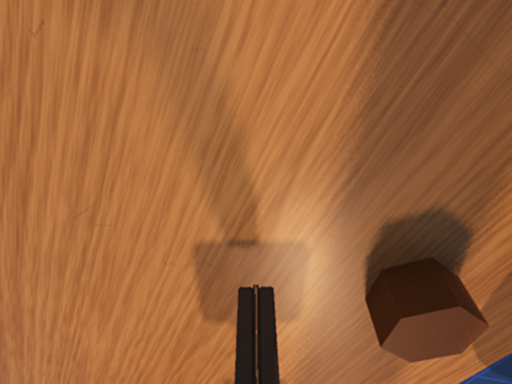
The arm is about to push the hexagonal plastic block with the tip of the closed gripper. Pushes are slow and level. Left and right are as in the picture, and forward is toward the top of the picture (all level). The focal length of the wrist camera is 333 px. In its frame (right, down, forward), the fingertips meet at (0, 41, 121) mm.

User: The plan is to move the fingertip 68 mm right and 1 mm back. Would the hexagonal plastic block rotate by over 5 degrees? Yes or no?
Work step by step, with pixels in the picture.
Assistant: The push goes from (256, 304) to (442, 303).
In the picture, it goes mostly right.
The center of mass is at (421, 311). Projected to the push's height, it's at (428, 327).
The push's line passes above the center of mass.
Pushing right, above the center of mass, turns it clockwise.
Answer: Yes

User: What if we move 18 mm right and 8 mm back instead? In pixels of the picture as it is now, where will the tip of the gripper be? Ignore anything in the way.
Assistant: (304, 316)

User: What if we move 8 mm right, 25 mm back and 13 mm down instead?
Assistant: (274, 313)

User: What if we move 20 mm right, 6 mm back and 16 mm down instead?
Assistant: (303, 279)
